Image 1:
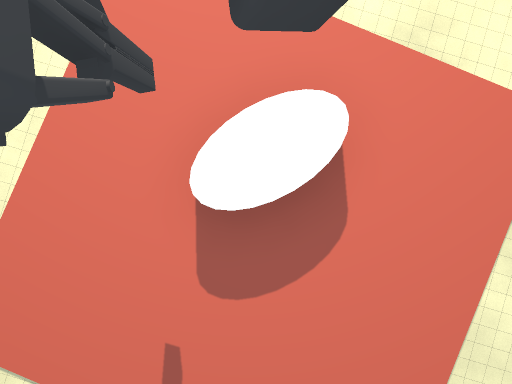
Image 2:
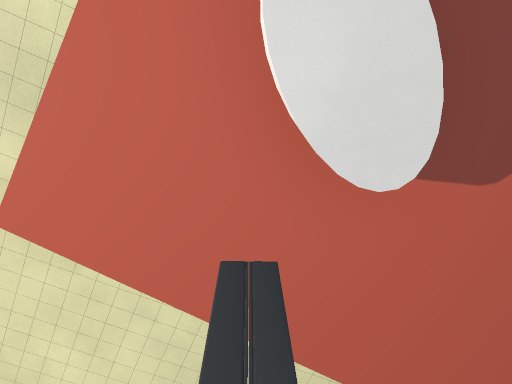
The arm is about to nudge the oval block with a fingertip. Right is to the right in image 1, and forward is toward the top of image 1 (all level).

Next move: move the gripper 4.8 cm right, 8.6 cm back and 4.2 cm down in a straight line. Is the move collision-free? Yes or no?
Yes
